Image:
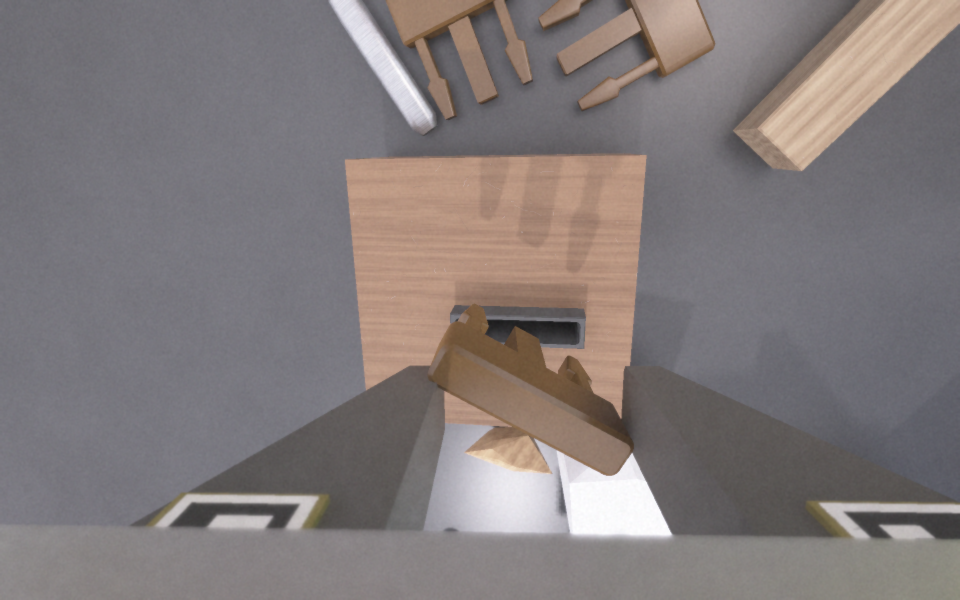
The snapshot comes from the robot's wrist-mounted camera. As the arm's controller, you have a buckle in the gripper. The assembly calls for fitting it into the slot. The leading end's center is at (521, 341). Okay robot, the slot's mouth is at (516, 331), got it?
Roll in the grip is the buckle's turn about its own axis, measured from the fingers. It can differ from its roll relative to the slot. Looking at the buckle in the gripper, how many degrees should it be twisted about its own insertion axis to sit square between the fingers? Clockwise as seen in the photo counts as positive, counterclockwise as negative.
-29.5°
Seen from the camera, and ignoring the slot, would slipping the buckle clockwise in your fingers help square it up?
No
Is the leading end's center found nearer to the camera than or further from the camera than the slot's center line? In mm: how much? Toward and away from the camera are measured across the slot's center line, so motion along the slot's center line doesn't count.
Nearer, 3.6 mm
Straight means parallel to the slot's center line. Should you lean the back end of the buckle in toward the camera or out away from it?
away
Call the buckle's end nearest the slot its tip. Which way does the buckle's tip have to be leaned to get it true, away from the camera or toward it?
Toward
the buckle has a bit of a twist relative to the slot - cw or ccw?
cw
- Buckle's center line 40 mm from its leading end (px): (529, 400)
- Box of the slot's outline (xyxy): [454, 318, 580, 344]
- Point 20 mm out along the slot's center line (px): (511, 357)
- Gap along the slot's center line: 16.1 mm
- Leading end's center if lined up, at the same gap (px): (512, 351)
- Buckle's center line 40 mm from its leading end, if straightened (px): (510, 414)
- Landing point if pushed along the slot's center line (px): (524, 321)
